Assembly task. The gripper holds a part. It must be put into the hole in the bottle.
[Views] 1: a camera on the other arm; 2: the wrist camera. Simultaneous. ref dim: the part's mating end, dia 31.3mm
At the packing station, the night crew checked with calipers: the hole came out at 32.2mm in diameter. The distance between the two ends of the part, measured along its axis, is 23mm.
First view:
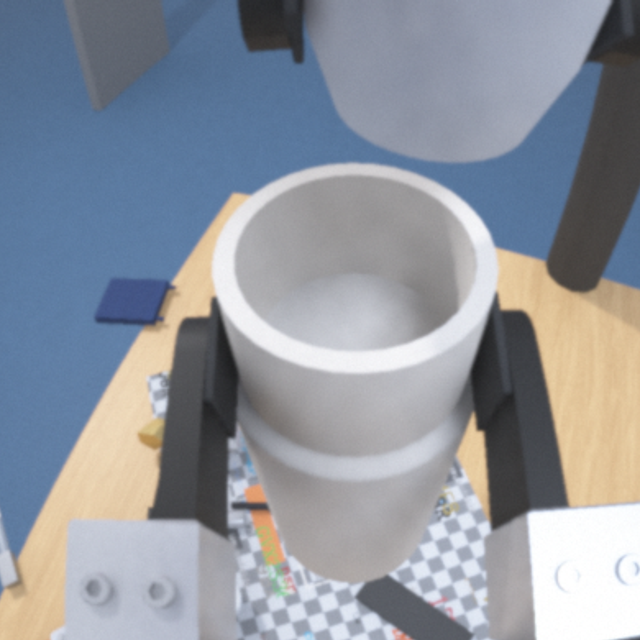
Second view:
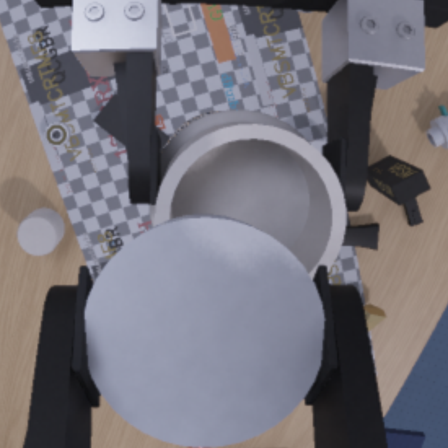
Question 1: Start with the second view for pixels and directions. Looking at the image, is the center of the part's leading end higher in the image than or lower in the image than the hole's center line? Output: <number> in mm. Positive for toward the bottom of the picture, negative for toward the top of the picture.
10.0
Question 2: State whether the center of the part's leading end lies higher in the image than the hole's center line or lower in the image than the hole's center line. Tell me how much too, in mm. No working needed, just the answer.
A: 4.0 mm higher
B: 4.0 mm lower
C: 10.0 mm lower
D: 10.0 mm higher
C
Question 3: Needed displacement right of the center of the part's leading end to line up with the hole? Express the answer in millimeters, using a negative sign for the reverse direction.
10.0
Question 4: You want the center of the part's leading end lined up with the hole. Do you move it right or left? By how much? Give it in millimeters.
right, 10.0 mm
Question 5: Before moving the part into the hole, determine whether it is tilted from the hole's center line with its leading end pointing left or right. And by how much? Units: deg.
right, 1.4°
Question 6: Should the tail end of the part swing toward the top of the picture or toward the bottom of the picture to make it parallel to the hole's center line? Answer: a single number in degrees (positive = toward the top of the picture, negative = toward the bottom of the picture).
-2.8
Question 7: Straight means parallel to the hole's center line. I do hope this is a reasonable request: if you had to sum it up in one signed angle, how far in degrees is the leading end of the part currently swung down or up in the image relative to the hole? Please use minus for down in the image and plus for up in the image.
-2.8°
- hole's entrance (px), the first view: (355, 251)
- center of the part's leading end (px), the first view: (433, 100)
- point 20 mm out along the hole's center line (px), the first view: (357, 125)
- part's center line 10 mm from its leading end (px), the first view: (444, 32)
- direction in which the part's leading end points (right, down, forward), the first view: [-0.04, 0.42, 0.90]
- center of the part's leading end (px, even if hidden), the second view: (203, 296)
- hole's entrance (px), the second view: (252, 220)
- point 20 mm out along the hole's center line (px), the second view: (265, 243)
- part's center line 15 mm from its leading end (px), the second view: (203, 323)
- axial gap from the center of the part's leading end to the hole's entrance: 17.1 mm
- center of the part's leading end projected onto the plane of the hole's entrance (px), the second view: (200, 269)
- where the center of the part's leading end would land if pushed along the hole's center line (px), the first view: (421, 199)
